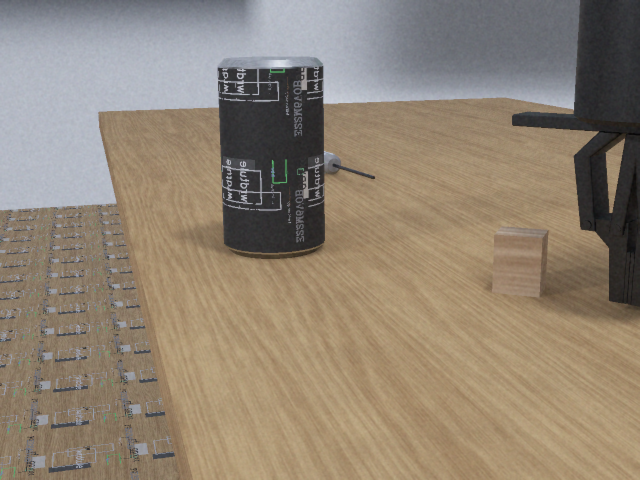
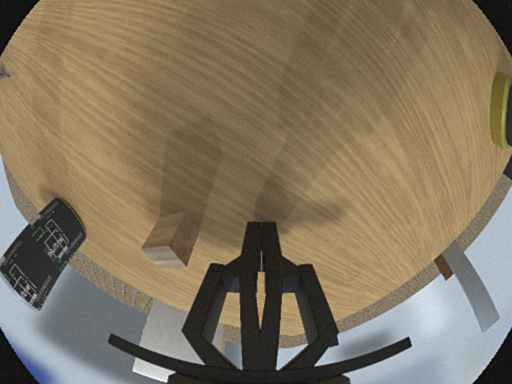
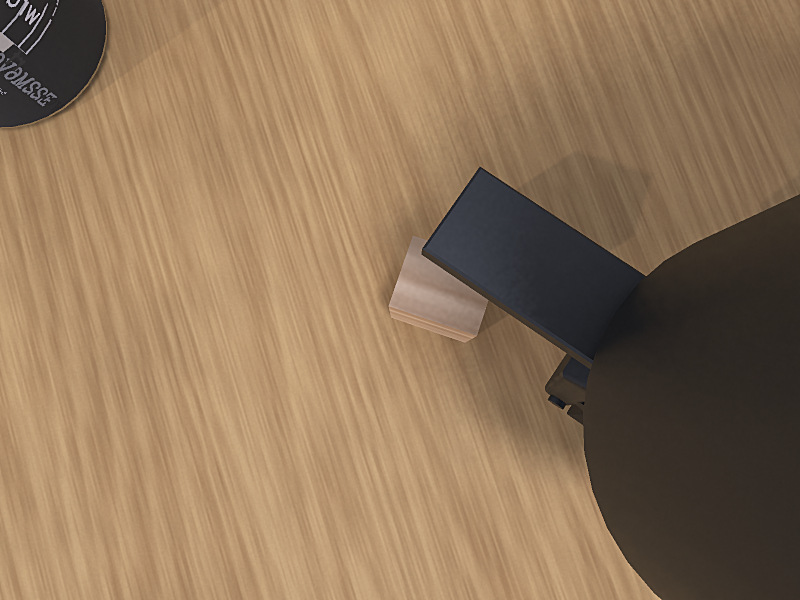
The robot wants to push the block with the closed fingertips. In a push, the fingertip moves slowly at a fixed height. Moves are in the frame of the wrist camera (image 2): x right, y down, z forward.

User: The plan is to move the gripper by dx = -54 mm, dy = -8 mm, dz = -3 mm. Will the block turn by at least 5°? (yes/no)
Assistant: yes
